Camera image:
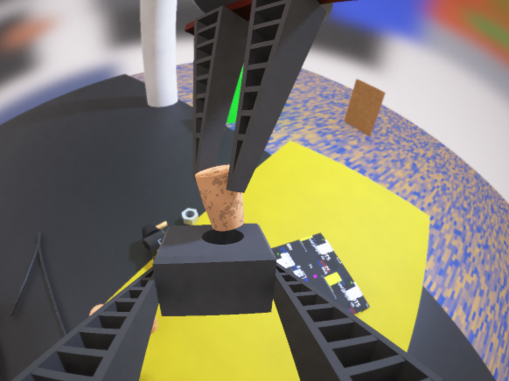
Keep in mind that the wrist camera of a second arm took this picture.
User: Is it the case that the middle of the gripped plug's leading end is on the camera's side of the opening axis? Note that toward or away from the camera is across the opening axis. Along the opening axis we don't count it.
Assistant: No
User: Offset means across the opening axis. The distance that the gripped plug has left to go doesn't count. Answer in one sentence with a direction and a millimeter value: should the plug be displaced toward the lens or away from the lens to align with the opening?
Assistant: It should be displaced 8 mm toward the lens.
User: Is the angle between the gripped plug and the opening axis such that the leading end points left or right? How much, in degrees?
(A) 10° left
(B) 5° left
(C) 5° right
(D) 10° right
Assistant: D
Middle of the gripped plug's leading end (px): (228, 223)
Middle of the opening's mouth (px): (222, 235)
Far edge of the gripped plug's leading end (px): (227, 217)
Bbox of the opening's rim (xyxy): [201, 228, 243, 244]
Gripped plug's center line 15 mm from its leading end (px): (221, 193)
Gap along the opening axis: 3 mm
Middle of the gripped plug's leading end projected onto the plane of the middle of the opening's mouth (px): (228, 229)
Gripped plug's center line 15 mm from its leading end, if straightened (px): (227, 191)
